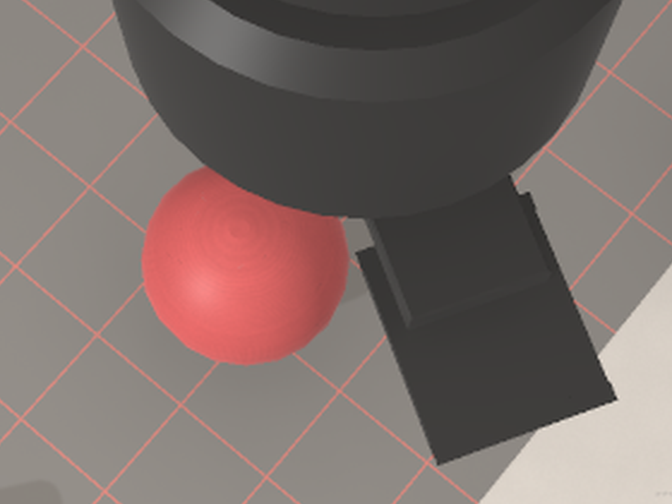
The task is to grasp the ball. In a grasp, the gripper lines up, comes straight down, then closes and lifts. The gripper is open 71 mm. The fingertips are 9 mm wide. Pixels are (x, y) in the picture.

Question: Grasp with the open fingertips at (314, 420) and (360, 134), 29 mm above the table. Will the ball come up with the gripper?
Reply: No.
